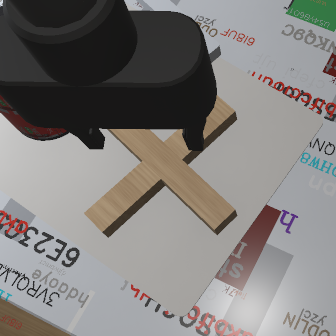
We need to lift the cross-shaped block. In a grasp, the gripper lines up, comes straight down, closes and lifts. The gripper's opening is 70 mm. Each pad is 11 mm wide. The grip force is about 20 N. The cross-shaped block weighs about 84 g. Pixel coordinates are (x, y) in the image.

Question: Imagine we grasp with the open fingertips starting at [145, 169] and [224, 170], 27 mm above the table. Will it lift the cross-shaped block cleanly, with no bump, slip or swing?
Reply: No
